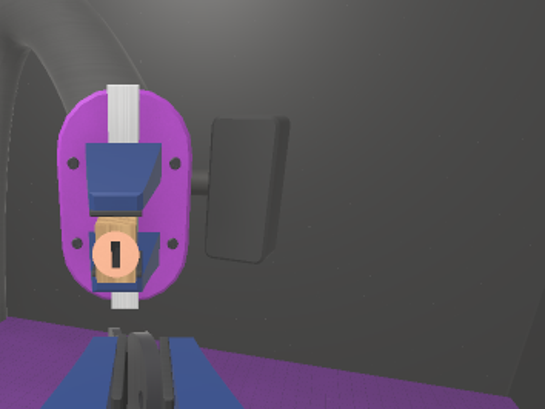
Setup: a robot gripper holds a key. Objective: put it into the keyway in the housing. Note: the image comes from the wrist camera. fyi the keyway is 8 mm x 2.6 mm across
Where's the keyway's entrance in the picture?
x=115, y=254
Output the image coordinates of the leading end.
x=112, y=331
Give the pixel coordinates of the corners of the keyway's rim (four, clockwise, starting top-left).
x=111, y=241, x=120, y=241, x=120, y=268, x=111, y=268
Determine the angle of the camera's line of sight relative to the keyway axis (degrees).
15 deg
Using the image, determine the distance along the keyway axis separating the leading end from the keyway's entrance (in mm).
17.7 mm
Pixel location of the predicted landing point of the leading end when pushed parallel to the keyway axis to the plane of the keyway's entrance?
x=116, y=308
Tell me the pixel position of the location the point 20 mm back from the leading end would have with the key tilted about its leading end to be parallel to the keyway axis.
x=107, y=364
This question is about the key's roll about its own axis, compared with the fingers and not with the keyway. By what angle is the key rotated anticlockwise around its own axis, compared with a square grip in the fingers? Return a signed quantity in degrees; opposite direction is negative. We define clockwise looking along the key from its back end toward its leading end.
-3
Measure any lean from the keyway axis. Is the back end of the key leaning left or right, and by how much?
Right, 13°
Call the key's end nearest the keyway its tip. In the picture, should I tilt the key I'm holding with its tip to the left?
No
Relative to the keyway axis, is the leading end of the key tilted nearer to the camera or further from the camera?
Further
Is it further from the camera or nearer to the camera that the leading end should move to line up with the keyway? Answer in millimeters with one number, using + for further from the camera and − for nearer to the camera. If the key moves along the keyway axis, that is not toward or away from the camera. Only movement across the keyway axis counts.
-16.4
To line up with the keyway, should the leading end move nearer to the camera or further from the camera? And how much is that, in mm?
Nearer, 16.4 mm
